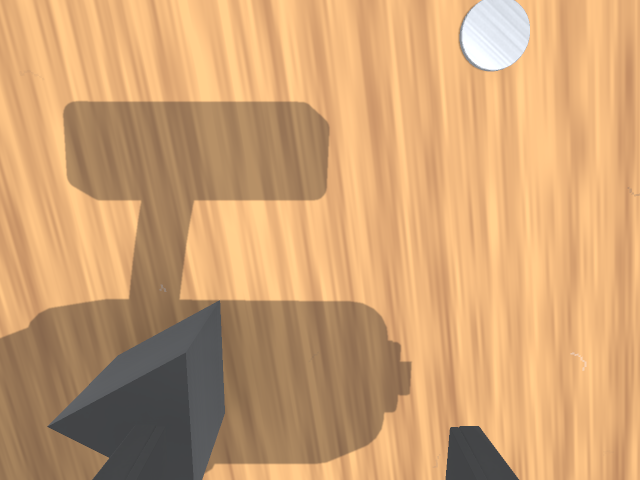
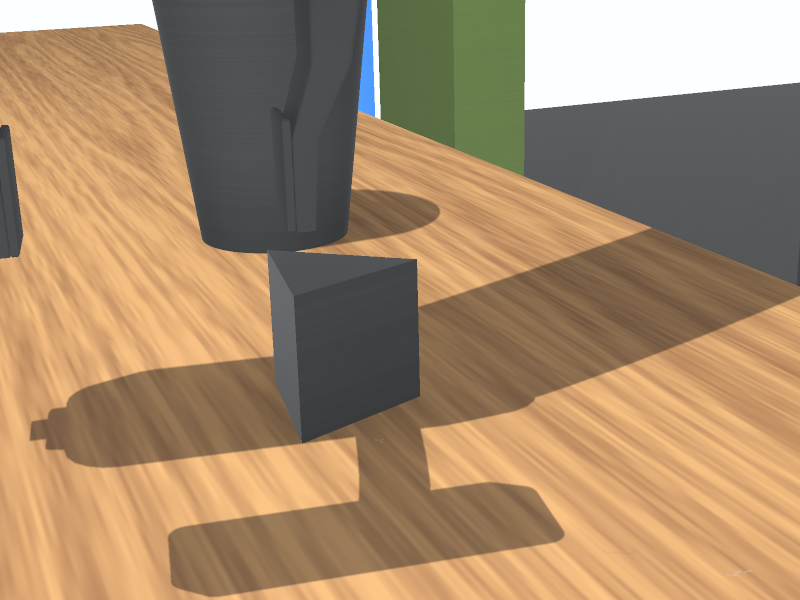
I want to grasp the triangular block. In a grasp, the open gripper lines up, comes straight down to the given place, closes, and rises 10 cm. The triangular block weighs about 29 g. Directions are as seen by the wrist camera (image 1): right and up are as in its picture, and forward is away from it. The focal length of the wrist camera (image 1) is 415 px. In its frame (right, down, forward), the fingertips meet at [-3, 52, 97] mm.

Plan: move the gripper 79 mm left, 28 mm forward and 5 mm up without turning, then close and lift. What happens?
A finger hits the triangular block on the way in.
